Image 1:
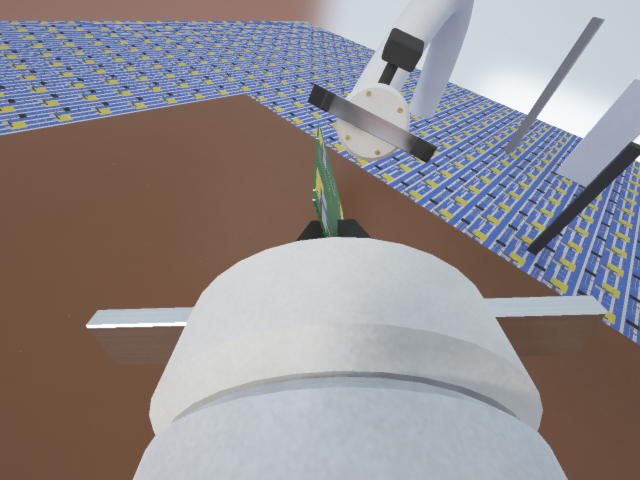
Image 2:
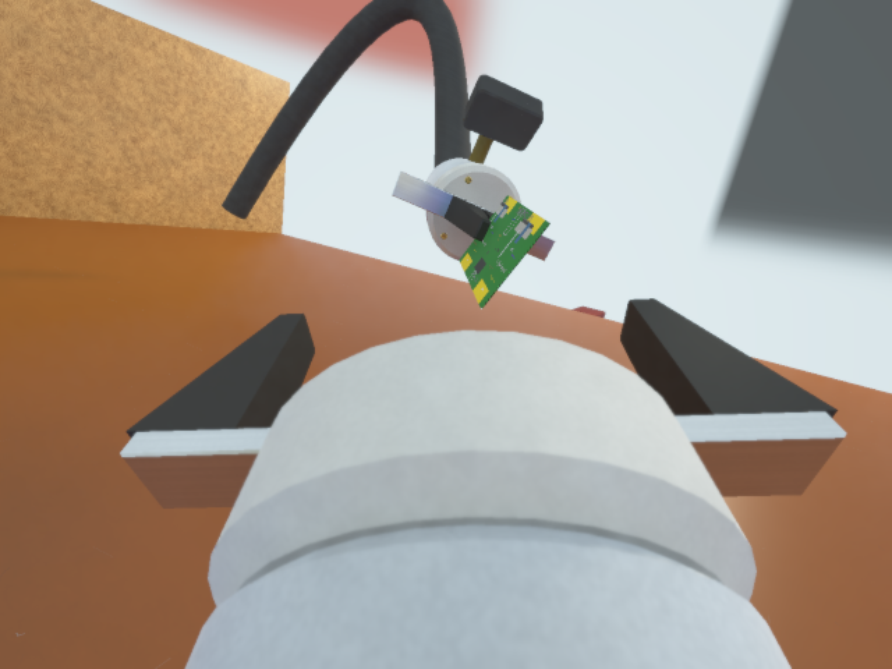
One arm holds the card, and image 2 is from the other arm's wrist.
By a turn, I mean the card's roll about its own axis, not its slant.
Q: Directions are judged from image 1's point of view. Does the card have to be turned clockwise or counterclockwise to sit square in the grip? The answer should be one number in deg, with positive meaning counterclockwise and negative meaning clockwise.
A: -12.3
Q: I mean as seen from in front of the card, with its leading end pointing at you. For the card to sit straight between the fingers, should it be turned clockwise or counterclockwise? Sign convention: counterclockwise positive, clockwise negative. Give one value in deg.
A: 12.3
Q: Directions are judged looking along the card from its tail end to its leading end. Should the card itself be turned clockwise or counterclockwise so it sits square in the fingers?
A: Clockwise
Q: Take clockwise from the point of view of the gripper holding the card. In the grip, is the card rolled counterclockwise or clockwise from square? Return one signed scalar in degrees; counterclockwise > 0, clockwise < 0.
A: 12.3
